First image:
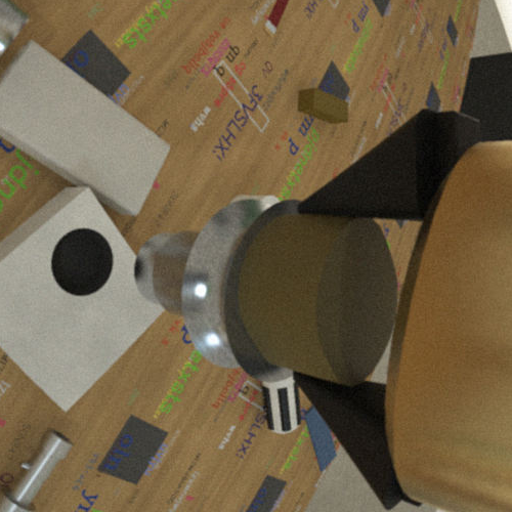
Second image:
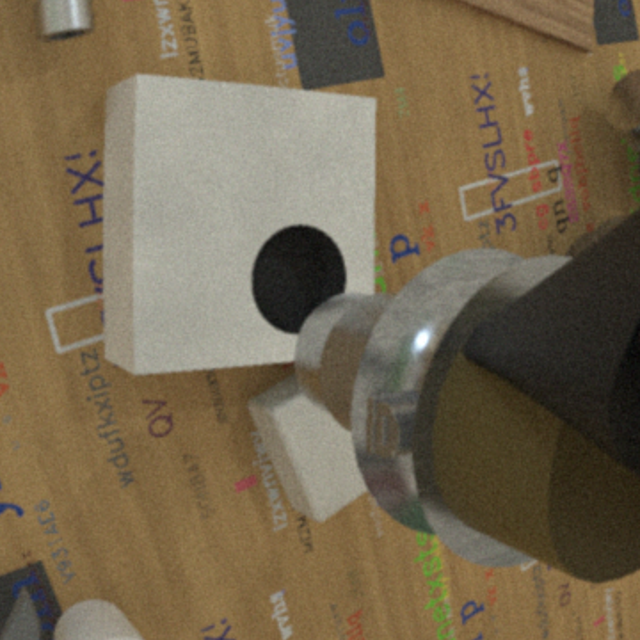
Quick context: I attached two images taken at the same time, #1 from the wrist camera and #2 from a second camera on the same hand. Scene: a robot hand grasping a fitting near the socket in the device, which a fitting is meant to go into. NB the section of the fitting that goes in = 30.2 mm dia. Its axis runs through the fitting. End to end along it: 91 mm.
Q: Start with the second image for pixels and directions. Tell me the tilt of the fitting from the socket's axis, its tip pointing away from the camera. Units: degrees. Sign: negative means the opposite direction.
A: 1
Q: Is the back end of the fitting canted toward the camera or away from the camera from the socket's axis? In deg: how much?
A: 1° toward
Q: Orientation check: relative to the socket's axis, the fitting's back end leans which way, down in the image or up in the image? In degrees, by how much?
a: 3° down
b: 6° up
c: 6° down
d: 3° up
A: a
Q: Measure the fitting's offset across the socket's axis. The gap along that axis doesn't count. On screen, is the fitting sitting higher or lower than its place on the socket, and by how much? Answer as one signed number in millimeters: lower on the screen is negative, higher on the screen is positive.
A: -16.9 mm
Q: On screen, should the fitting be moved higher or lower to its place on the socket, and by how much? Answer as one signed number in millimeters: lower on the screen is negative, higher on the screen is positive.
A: +16.9 mm
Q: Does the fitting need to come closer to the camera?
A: No.
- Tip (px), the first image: (163, 268)
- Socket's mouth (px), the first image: (83, 262)
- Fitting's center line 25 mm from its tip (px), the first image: (203, 276)
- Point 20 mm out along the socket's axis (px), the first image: (102, 268)
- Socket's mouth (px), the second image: (300, 279)
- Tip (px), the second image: (346, 353)
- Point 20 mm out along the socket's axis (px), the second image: (338, 284)
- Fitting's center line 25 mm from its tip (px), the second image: (407, 373)
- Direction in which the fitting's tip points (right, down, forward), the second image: [-0.57, -0.07, 0.82]
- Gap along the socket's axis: 39.4 mm
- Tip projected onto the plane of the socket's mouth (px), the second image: (269, 334)
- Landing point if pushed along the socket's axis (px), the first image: (117, 257)
